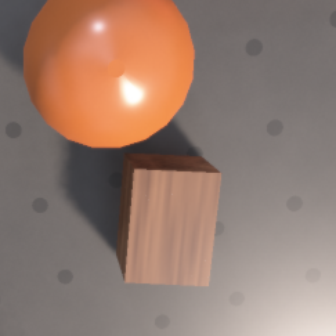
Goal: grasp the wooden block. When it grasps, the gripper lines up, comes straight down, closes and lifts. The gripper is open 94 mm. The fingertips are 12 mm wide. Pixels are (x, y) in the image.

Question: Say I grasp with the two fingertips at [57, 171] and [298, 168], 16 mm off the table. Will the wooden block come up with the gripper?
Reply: Yes.
